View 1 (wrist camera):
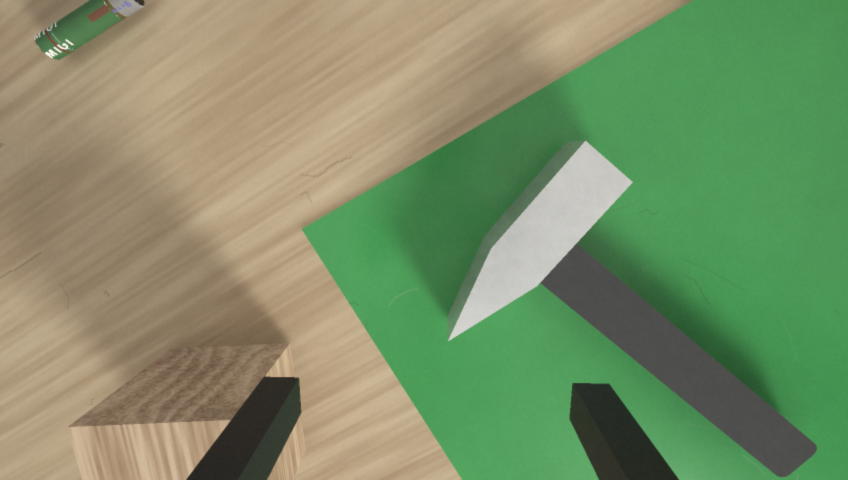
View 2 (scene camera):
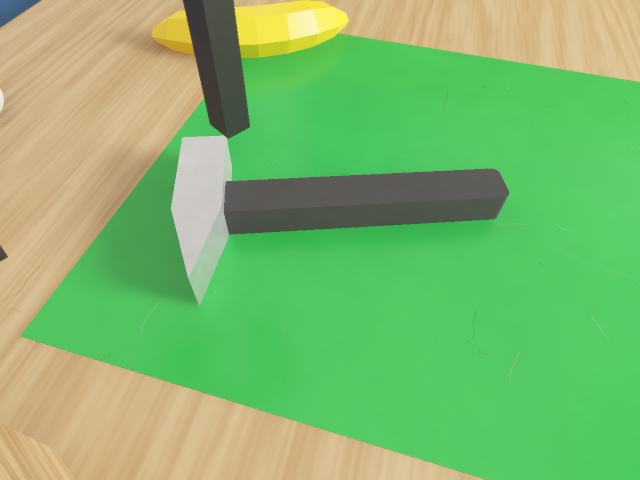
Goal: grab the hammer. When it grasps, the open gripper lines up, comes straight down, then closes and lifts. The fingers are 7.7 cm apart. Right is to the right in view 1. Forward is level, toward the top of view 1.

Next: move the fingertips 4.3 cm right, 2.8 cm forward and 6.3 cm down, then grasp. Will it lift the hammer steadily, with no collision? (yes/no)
yes

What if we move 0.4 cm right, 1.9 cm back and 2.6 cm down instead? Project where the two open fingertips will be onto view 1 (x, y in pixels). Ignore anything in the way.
[338, 399] and [554, 404]

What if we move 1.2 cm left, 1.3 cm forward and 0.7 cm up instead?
[245, 363] and [534, 369]

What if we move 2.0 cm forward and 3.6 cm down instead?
[329, 288] and [542, 291]

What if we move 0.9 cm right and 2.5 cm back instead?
[336, 468] and [593, 474]

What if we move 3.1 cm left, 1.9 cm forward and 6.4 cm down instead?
[273, 267] and [453, 269]

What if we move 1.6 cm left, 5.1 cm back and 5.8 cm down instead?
[313, 421] and [484, 425]

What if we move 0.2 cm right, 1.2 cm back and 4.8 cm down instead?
[345, 351] and [535, 354]
